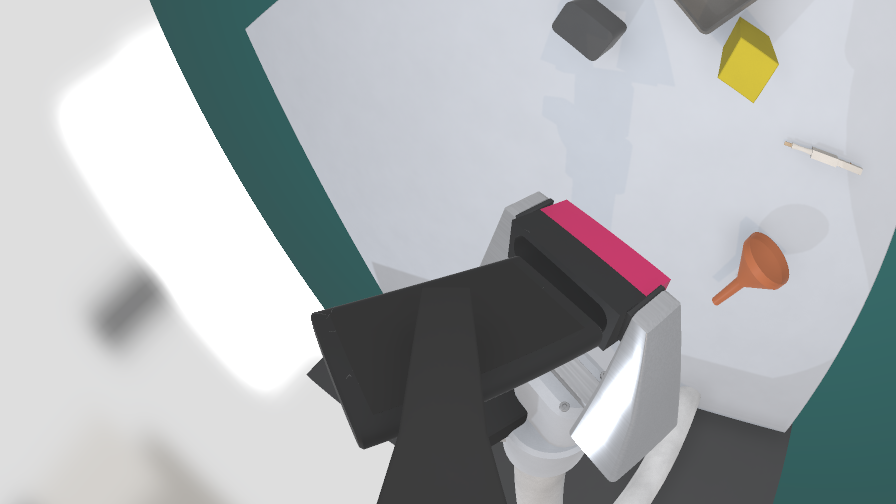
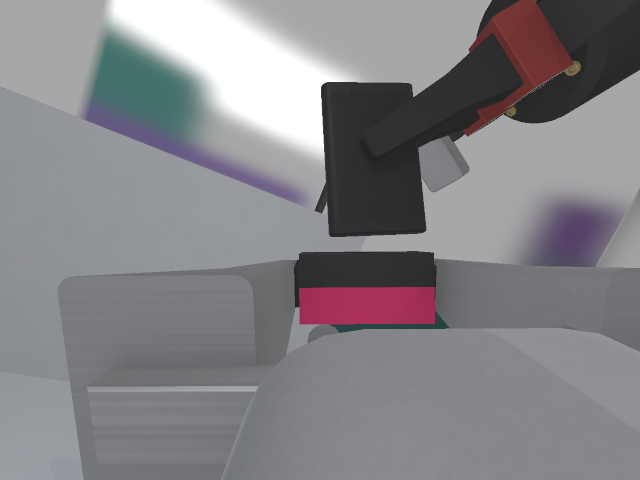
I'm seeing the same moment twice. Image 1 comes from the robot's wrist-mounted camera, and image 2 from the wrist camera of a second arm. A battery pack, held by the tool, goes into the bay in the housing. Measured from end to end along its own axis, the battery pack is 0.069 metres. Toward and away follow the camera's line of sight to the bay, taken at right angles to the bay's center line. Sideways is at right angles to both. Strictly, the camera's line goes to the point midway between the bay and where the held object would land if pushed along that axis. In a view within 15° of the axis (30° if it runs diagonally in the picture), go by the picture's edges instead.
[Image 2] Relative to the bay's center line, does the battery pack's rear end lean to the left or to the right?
left
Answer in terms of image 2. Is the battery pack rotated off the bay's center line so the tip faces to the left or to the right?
right
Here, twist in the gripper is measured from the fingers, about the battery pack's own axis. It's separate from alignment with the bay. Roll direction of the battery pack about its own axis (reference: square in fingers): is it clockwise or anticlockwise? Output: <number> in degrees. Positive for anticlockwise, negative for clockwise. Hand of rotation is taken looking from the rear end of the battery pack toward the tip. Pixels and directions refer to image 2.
5
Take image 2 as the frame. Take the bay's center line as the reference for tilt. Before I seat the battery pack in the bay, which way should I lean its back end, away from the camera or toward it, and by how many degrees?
Toward the camera, by 6 degrees.
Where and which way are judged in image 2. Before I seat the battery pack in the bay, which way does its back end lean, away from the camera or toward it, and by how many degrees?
Away from the camera, by 6 degrees.
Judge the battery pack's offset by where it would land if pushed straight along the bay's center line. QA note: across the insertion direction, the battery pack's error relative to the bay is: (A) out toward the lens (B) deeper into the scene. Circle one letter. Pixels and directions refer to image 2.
B
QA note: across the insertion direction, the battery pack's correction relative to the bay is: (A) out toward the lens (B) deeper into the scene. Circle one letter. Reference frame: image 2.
A
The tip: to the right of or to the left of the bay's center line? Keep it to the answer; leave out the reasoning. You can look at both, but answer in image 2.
right
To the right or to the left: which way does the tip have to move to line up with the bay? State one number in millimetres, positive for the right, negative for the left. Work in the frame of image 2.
-6.4
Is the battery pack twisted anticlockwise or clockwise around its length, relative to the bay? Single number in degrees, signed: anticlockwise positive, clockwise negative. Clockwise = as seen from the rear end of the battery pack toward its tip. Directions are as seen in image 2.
5
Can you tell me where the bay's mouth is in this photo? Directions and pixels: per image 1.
(556, 282)
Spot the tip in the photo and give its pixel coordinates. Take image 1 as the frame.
(555, 297)
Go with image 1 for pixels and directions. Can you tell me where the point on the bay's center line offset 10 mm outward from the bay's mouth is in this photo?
(533, 293)
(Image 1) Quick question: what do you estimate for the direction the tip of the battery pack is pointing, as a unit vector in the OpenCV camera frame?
[0.88, -0.22, 0.43]
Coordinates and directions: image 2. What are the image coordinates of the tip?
(377, 234)
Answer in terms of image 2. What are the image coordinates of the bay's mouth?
(362, 252)
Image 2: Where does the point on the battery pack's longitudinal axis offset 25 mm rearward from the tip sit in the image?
(373, 179)
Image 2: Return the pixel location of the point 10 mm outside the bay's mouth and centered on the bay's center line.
(362, 228)
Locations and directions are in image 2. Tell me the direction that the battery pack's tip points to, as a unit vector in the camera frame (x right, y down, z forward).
[0.05, 0.99, -0.12]
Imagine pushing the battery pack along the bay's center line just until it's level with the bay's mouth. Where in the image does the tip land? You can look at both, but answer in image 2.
(378, 251)
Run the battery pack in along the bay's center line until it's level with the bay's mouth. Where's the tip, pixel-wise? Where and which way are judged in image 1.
(572, 288)
